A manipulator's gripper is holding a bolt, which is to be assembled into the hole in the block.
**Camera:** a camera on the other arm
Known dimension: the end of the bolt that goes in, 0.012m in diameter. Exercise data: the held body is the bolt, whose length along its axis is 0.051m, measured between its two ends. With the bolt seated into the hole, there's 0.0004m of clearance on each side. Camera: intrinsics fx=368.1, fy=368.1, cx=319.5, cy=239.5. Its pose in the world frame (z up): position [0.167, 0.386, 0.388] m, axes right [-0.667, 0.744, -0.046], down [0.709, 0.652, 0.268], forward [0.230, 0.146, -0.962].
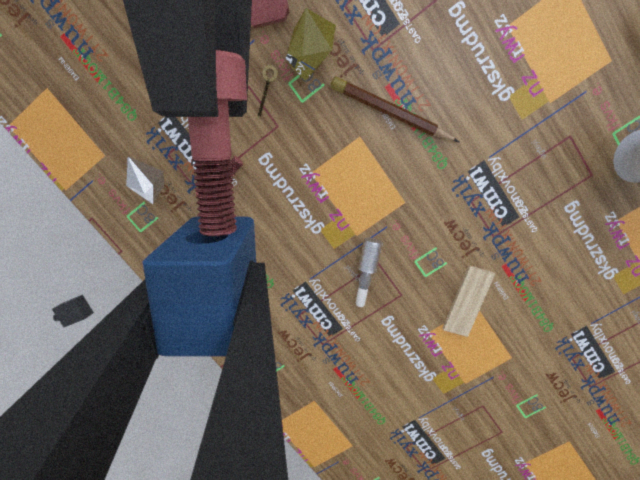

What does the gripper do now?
Move the bolt 4 mm to the left and 4 mm nearer to the camera. Then slide it straight in.
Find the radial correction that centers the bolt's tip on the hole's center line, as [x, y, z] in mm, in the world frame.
[1.6, -1.3, 4.9]
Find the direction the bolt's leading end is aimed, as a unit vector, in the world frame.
[0.75, 0.66, -0.05]
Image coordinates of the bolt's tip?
(218, 231)
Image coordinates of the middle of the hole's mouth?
(206, 236)
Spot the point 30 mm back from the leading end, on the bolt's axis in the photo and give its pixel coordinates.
(210, 134)
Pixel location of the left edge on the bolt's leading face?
(199, 232)
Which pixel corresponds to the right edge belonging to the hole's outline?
(227, 234)
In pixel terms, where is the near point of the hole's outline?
(207, 243)
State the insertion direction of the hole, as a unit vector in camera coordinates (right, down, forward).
[-0.01, 0.94, 0.34]
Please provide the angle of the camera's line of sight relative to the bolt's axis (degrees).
73°
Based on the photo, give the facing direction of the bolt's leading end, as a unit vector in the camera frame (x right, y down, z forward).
[-0.01, 0.95, 0.32]
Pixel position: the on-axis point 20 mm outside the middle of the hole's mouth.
(200, 172)
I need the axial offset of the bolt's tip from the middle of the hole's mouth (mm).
0 mm
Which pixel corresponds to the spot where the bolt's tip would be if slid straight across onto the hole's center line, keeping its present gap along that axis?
(206, 235)
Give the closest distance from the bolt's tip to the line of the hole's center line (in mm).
5 mm
